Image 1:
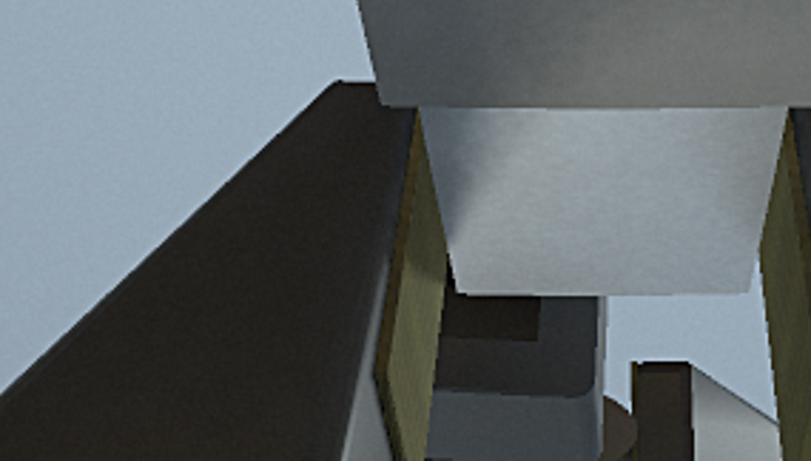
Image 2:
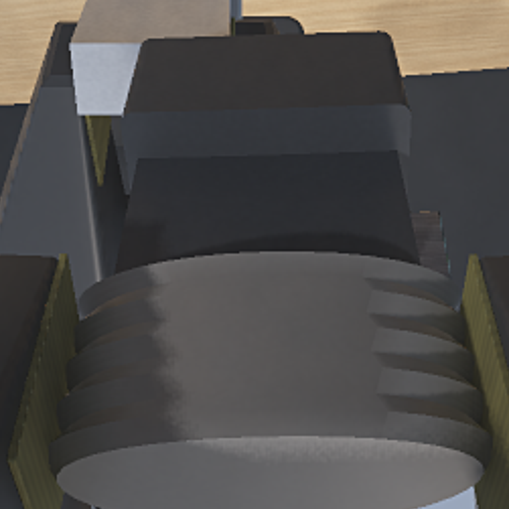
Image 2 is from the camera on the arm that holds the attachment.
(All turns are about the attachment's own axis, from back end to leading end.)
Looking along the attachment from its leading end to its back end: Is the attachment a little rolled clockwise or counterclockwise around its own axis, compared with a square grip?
Clockwise
